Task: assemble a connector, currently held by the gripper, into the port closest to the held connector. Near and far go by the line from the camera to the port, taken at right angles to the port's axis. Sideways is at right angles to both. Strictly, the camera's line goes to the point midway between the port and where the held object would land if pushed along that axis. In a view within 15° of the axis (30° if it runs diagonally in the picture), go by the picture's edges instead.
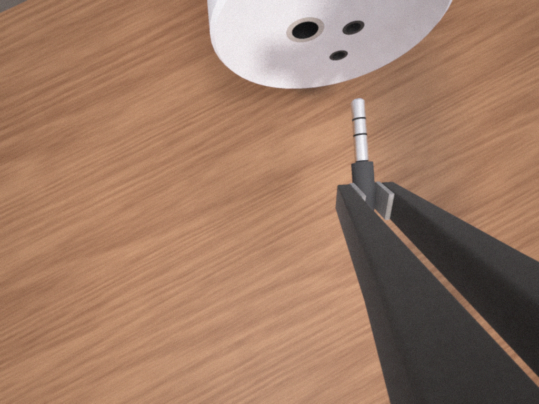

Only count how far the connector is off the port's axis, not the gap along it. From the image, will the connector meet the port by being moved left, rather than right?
No
